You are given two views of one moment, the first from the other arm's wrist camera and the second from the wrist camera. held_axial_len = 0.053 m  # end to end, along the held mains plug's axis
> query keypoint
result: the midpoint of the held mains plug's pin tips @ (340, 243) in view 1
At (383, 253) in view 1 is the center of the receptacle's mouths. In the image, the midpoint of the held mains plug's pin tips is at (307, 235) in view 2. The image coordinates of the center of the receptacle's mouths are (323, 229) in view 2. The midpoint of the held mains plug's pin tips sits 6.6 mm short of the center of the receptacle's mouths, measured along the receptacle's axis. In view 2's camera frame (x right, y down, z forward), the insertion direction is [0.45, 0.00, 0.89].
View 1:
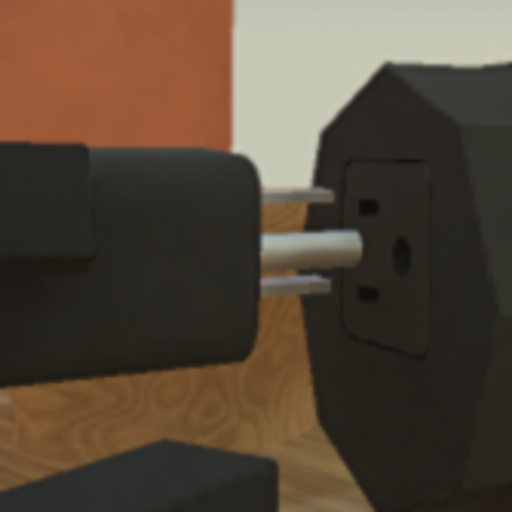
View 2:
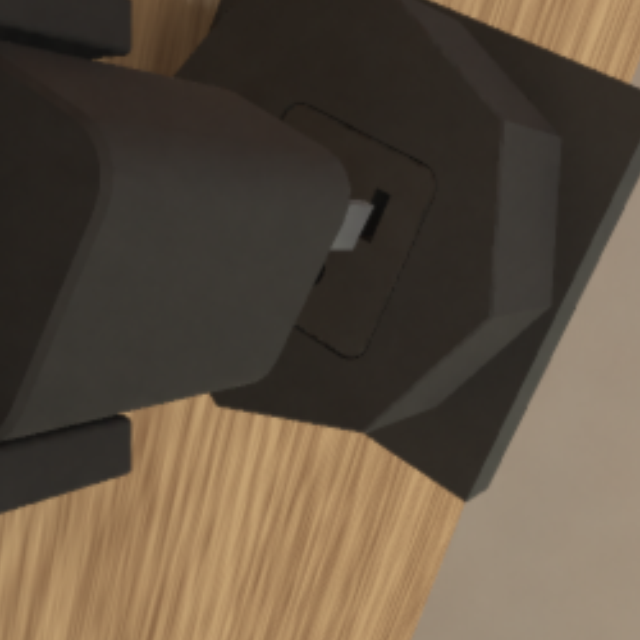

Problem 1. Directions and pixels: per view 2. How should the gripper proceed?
Turn the held mains plug 3 degrees anticlockwise, as seen from its back end. Move the held mains plug 1 mm toward the top of the picture and 2 mm away from the viewer. Then push it straight in.
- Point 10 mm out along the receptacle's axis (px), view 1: (316, 257)
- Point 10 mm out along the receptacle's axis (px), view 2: (282, 228)
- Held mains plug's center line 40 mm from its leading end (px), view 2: (78, 235)
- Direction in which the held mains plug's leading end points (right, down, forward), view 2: [0.46, 0.00, 0.89]
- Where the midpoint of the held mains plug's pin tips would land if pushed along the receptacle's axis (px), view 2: (333, 235)
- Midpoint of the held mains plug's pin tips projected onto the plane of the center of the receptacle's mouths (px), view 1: (383, 241)
